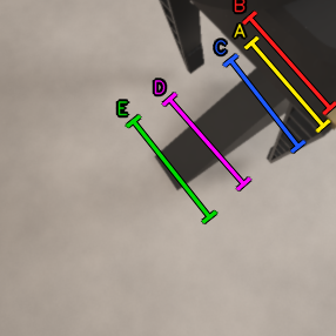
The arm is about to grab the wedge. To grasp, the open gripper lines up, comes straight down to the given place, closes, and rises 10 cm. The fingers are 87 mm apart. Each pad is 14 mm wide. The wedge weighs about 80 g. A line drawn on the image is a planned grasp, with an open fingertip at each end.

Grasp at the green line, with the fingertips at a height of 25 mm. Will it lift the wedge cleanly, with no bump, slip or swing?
No
